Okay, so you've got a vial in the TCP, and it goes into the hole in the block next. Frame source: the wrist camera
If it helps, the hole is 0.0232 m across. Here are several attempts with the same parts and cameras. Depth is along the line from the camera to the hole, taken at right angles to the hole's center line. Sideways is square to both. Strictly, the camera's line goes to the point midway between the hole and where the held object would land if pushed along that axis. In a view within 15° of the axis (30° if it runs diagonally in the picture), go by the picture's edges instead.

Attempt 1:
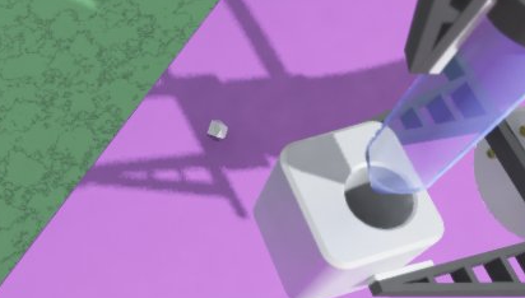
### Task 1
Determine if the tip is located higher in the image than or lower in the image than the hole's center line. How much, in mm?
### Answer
0.2 mm lower
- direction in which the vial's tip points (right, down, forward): [0.02, 0.46, 0.89]

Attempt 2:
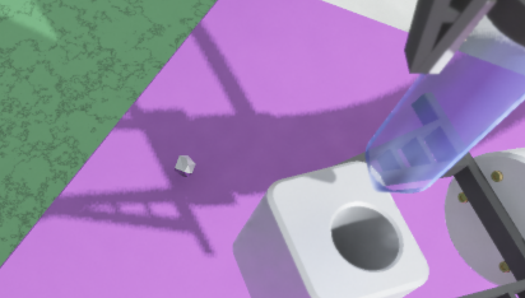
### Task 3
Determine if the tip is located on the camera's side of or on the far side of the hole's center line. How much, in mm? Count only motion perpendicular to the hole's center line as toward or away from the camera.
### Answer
8.2 mm to the far side
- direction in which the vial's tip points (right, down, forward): [0.02, 0.46, 0.89]
